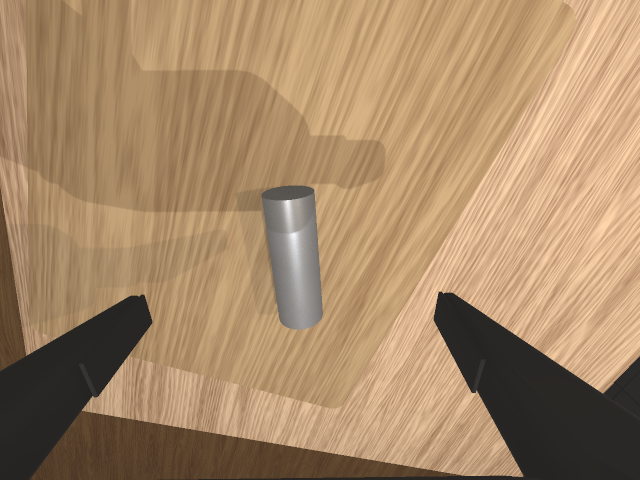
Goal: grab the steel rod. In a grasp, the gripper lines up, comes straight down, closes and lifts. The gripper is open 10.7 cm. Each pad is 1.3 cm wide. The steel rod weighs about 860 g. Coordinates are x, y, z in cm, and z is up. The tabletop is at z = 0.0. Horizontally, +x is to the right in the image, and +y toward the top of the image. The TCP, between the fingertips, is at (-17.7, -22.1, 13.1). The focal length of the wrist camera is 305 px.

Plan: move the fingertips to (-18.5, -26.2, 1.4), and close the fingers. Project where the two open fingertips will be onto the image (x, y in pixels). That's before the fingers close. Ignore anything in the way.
(226, 257) and (364, 255)

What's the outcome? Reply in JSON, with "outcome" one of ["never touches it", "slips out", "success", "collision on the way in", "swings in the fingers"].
{"outcome": "success"}
